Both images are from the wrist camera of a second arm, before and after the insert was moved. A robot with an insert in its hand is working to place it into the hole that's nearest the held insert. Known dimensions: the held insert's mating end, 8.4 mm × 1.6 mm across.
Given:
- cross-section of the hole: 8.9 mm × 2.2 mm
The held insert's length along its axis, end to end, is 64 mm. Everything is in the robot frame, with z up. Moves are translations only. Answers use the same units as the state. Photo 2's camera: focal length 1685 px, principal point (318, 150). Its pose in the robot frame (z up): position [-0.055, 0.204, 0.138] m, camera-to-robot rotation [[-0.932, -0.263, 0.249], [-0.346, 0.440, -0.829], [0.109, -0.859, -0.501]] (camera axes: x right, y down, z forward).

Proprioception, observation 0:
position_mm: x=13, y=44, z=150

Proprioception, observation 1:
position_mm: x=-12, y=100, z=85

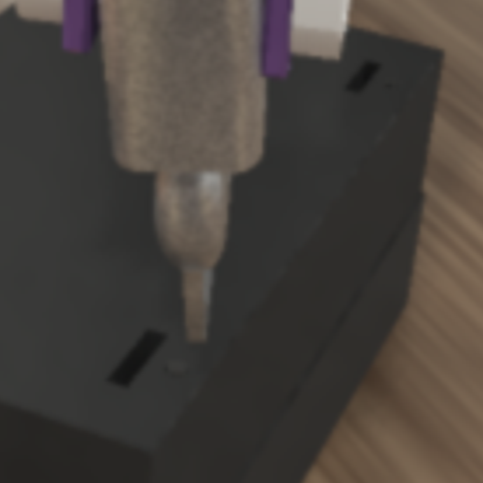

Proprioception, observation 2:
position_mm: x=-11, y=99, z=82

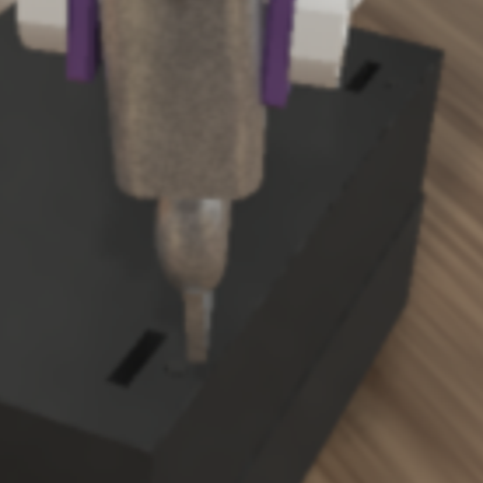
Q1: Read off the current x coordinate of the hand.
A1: -11 mm
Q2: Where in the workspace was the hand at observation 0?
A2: x=13, y=44, z=150
